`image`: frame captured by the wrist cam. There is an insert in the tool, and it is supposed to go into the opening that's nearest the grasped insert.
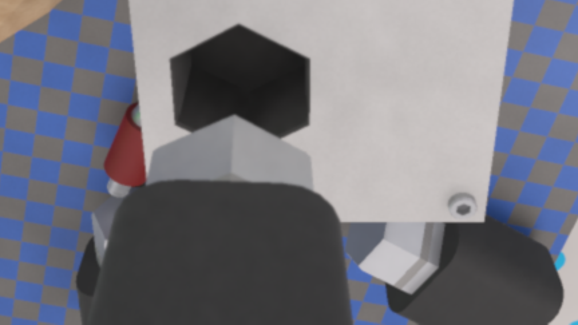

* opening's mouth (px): (241, 92)
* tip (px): (230, 183)
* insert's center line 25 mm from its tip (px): (223, 306)
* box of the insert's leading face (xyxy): [157, 119, 305, 242]
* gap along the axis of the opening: 27 mm
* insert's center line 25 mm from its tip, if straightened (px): (216, 306)
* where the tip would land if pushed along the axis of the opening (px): (241, 92)
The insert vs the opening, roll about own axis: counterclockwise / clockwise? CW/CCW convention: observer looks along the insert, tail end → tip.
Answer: clockwise
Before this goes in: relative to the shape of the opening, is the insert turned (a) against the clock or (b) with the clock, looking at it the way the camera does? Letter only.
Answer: b
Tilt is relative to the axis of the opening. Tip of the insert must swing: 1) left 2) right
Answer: 2
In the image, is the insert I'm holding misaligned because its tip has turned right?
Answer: No
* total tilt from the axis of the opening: 2°
